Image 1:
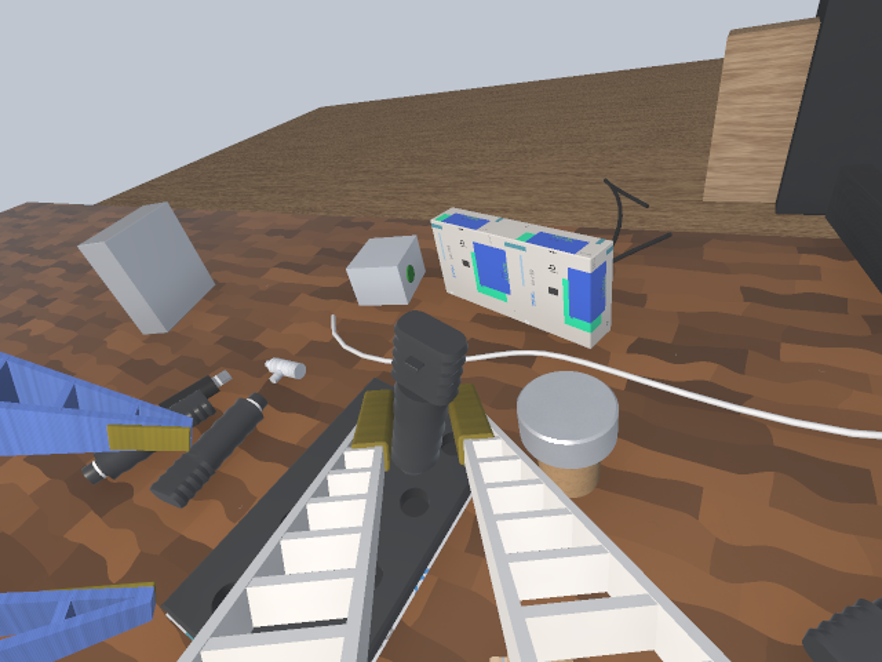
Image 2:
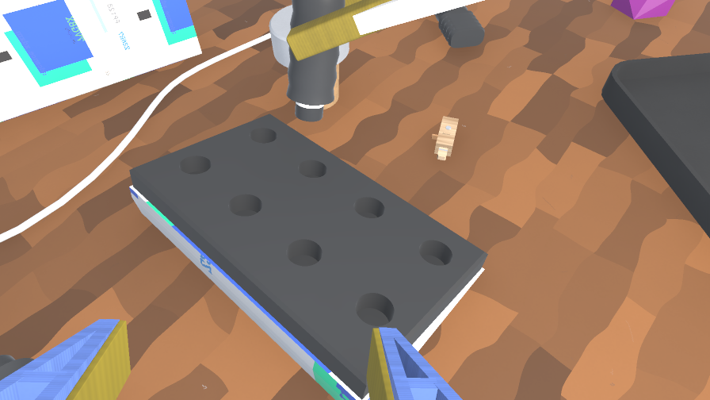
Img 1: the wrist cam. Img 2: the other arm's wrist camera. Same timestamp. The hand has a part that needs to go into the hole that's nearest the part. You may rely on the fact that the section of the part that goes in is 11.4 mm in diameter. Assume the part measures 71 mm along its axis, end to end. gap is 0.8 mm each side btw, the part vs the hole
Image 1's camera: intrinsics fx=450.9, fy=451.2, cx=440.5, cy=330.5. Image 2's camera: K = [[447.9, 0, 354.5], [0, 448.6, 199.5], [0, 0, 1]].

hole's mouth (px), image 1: x=414, y=502
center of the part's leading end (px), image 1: x=413, y=462
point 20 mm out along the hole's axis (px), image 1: x=412, y=478
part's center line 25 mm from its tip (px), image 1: x=418, y=425
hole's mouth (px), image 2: x=312, y=168
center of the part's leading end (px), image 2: x=308, y=116
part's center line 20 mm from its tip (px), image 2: x=312, y=67
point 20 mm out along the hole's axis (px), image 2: x=316, y=130
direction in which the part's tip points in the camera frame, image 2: [-0.14, 0.83, 0.55]
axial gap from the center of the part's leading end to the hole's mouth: 26 mm
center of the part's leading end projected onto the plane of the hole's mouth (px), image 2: x=304, y=166
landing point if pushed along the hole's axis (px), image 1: x=416, y=493

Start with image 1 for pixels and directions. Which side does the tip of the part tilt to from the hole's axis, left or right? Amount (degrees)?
7° left

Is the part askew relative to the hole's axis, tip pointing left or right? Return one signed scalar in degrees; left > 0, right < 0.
7

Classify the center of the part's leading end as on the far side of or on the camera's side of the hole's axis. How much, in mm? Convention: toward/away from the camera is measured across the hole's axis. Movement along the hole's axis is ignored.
4 mm to the far side
